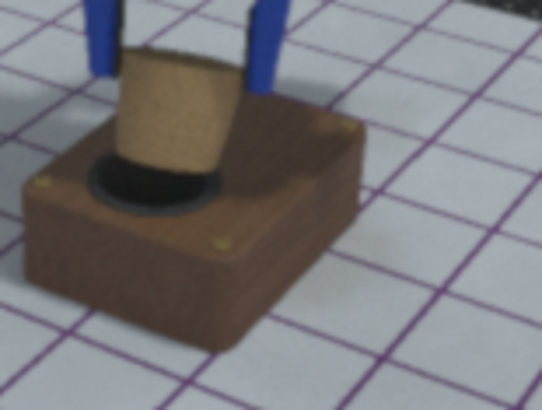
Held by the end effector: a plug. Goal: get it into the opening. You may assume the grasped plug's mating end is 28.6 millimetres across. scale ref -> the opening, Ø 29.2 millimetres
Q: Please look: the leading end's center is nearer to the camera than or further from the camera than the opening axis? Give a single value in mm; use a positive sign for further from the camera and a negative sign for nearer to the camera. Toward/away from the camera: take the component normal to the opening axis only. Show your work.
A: Leading end at (166, 158), opening at (154, 176)
Gap along the axis ≈ 7.8 mm
Pushed straight in, it lands at (165, 185)
Its miss has a component of 8.1 px nearer to the camera
Scale that way ≈ 2.08 px/mm
Offset = 8.1 / 2.08 = 3.9 mm
=> -3.9
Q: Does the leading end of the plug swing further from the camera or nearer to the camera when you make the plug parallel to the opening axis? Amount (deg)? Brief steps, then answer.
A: If it were straight, the plug would be seen about 59° from end-on
It's seen about 79° from end-on
Its top leans 79 - 59 = 20° further from the camera, so its leading end points nearer to the camera
=> 20° further
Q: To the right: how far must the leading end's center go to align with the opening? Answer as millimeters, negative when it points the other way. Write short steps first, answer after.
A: Leading end at (166, 158), opening at (154, 176)
Gap along the axis ≈ 7.8 mm
Pushed straight in, it lands at (165, 185)
Its miss has a component of 11.2 px to the right
Scale that way ≈ 3.98 px/mm
Offset = 11.2 / 3.98 = 2.8 mm
=> -2.8
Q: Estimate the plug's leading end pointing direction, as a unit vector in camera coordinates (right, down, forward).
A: [-0.17, 0.96, 0.24]
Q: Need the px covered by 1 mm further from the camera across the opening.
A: 2.1
